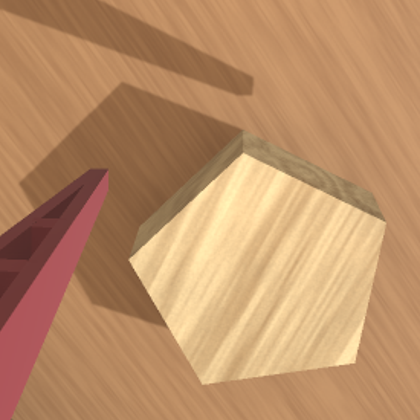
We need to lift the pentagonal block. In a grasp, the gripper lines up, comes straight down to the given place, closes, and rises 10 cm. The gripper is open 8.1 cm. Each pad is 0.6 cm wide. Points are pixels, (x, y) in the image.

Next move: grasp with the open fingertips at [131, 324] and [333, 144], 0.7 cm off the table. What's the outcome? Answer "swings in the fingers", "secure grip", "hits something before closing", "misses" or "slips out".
secure grip
